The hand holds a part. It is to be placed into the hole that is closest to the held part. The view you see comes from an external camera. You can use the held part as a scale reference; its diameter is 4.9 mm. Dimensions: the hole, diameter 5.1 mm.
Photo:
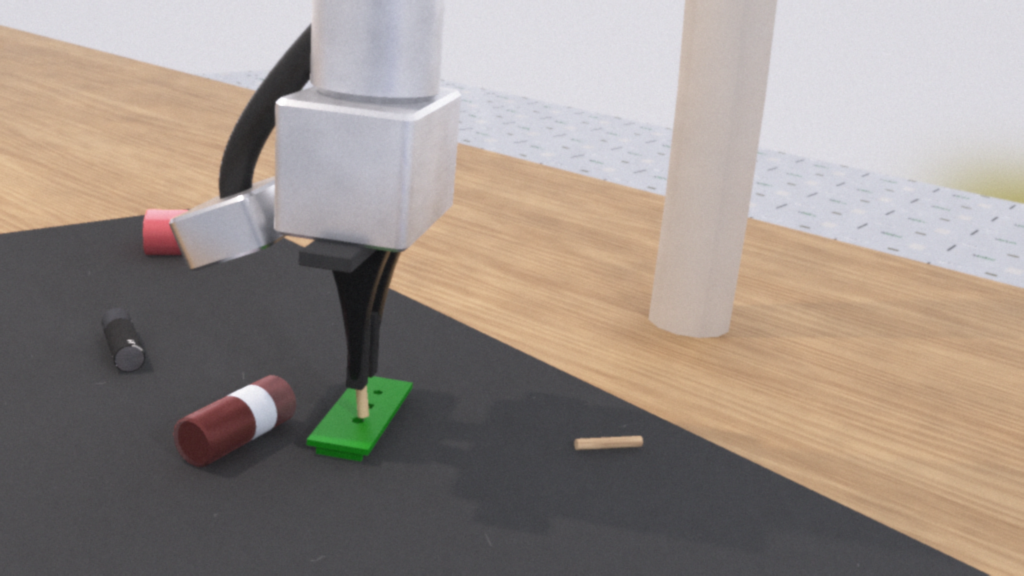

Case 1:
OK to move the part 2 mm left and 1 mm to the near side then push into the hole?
No. Tilt the part's top 6.6° right and 5.4° to the near side, pivoting on its tip. Then make that move, and push it straight in.
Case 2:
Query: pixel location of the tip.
[363, 415]
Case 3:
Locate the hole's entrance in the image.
[357, 420]
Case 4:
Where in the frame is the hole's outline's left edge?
[351, 420]
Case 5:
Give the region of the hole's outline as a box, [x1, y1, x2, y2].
[351, 417, 363, 422]
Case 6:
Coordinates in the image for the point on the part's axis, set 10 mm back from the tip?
[361, 394]
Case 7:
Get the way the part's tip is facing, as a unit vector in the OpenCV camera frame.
[0.03, 0.96, 0.26]
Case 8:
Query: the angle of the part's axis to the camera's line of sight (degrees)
68.2°
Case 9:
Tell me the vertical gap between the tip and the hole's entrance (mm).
2 mm
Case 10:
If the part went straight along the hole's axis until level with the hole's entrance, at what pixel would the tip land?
[363, 418]
